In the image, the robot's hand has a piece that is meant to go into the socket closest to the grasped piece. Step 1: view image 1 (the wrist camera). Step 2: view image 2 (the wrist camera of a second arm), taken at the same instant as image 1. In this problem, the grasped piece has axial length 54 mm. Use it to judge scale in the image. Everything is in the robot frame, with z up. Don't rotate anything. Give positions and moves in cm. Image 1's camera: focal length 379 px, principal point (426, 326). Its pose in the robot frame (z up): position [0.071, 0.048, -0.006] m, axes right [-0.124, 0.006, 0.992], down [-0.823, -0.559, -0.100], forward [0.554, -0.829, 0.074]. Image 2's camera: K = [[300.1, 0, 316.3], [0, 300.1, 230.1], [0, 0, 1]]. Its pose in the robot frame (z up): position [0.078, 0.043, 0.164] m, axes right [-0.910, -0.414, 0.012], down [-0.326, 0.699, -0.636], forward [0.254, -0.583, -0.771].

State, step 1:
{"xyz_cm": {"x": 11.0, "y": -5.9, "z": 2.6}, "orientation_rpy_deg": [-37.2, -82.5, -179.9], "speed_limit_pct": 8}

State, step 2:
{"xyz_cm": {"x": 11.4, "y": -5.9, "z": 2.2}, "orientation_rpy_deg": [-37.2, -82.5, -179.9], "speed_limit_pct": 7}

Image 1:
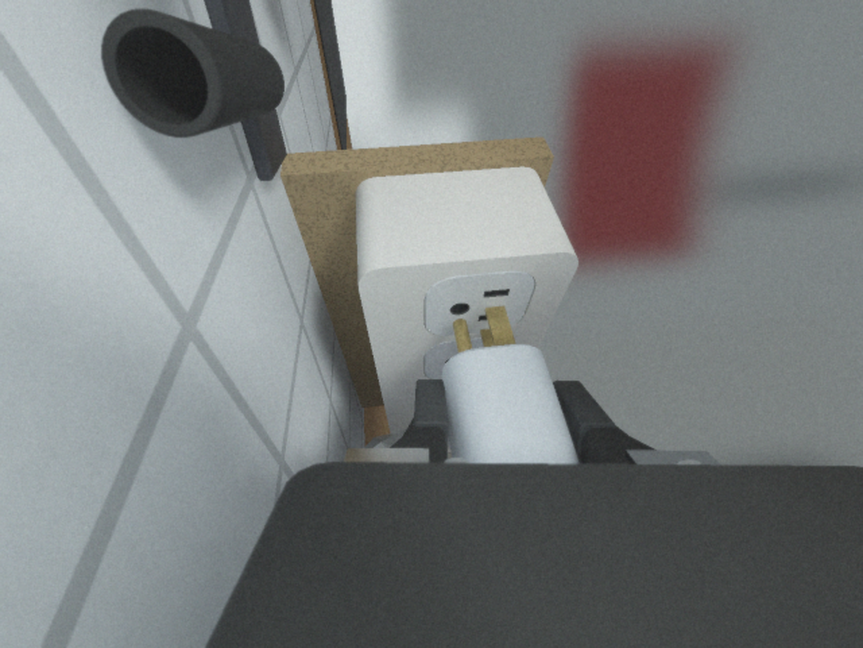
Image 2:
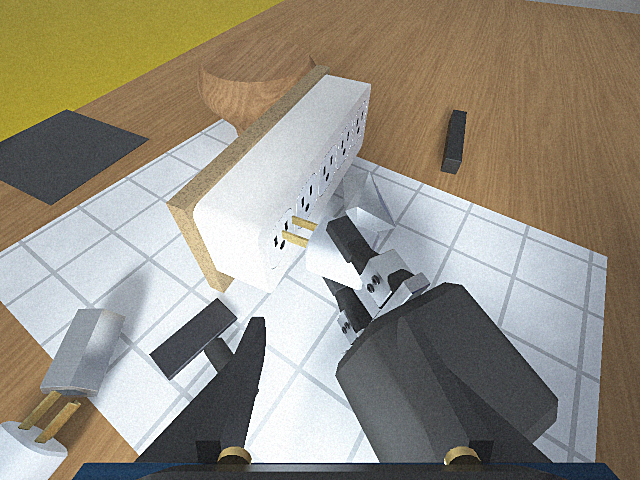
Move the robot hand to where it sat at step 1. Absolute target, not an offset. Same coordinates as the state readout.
{"x": 11.0, "y": -5.9, "z": 2.6}
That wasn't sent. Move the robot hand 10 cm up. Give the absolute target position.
{"x": 11.4, "y": -5.9, "z": 12.2}
